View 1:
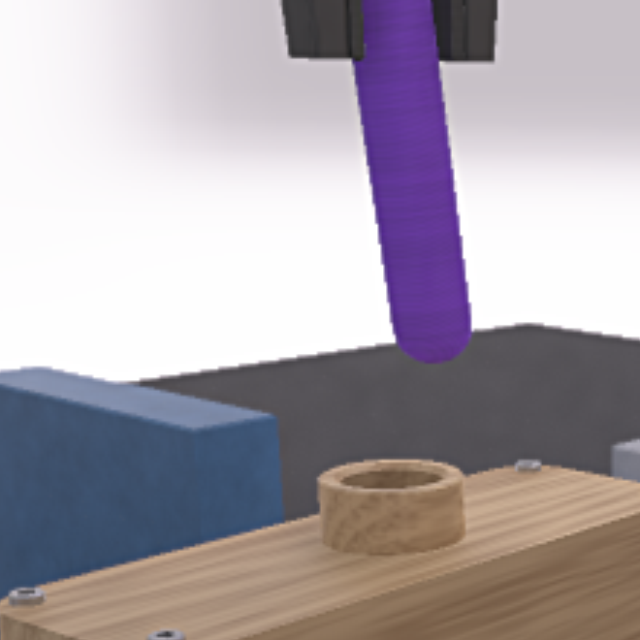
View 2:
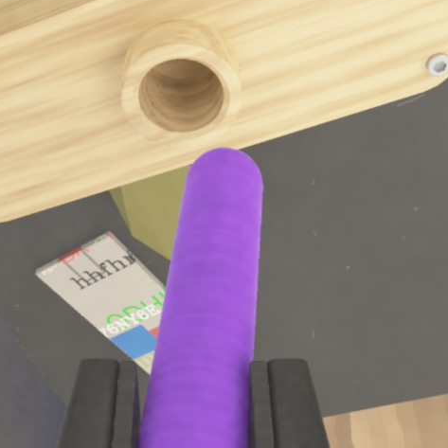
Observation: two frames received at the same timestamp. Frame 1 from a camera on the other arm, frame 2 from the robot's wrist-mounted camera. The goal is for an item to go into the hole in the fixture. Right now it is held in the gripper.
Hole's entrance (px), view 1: (391, 475)
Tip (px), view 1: (437, 362)
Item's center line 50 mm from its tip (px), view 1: (393, 42)
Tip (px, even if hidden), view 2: (226, 163)
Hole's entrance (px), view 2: (180, 99)
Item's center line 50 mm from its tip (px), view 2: (197, 403)
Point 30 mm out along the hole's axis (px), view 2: (178, 200)
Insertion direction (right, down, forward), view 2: [0.00, -0.65, 0.76]
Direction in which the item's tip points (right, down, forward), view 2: [0.10, -0.64, 0.76]
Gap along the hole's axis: 18.2 mm
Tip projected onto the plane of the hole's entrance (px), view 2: (223, 106)
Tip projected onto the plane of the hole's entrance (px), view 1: (441, 471)
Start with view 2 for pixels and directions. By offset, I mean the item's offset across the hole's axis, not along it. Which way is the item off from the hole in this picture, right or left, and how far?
Right, 8.1 mm
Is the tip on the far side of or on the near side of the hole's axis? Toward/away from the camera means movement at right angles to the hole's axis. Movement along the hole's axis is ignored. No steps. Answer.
Far side
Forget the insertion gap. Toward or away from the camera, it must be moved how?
Toward the camera
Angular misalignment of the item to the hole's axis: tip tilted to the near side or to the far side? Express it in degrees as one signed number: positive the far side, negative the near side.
0
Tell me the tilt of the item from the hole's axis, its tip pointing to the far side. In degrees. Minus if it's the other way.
0
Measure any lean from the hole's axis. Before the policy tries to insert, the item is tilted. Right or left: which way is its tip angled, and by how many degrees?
Right, 6 degrees
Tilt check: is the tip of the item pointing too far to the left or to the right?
right
